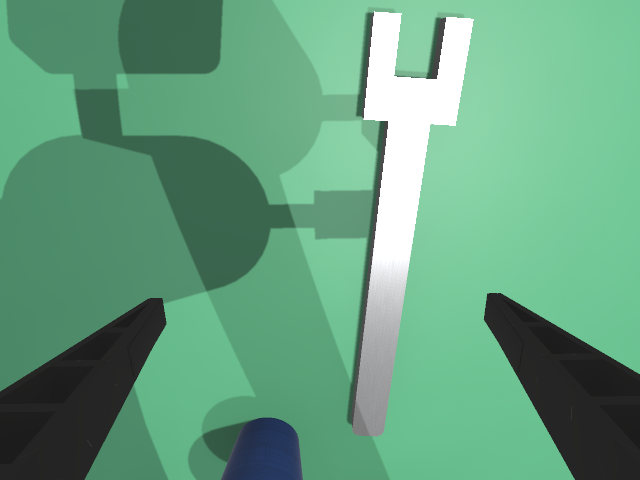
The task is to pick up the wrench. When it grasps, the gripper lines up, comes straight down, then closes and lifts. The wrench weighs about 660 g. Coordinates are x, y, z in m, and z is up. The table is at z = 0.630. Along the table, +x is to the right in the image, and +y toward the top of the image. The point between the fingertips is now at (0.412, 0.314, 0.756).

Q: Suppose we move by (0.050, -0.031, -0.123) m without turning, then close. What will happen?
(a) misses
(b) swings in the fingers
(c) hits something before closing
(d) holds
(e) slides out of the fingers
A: d
